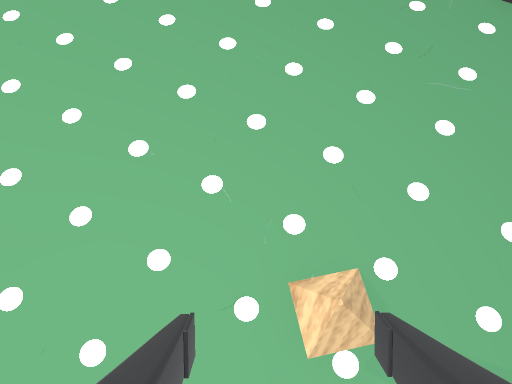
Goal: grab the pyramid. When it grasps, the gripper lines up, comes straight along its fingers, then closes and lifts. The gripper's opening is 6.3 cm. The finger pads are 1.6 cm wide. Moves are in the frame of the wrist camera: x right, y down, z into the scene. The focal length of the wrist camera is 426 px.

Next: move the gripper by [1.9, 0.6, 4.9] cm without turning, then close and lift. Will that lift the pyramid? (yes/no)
no

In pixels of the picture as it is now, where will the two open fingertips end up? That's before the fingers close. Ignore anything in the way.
[250, 312] and [385, 311]

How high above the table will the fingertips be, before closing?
0.6 cm

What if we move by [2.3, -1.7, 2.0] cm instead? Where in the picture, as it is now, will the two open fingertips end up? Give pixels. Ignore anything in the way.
[261, 274] and [418, 273]

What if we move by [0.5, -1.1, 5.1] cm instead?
[221, 274] and [355, 273]
